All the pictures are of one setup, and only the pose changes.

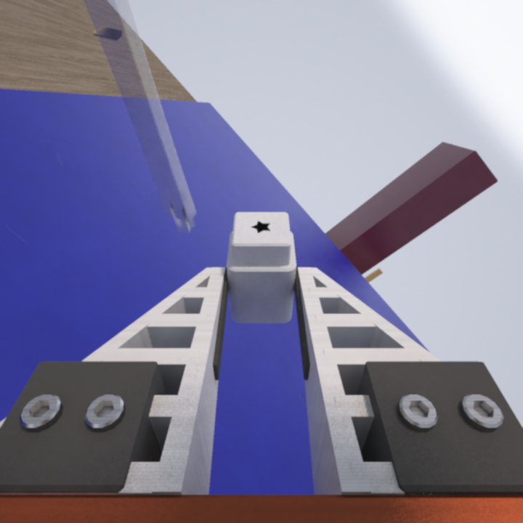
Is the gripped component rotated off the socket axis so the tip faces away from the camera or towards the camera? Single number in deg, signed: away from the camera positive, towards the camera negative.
+17
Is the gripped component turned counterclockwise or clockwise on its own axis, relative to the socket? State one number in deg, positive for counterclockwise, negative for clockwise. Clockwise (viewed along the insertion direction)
-24
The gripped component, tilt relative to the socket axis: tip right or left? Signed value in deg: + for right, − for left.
+3
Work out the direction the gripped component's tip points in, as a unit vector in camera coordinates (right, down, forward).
[0.02, 0.50, 0.86]
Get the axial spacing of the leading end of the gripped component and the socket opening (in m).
0.0014 m

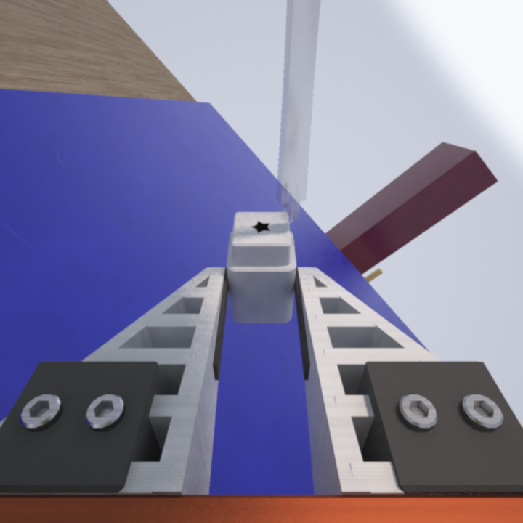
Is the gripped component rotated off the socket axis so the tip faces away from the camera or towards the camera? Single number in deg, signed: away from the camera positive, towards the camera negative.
0
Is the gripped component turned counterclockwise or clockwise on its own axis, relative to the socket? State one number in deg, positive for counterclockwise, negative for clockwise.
+17
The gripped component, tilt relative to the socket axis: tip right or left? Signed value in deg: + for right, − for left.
0
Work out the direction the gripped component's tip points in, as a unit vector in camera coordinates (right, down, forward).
[0.00, 0.74, 0.67]
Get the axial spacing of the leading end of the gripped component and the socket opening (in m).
0.0023 m
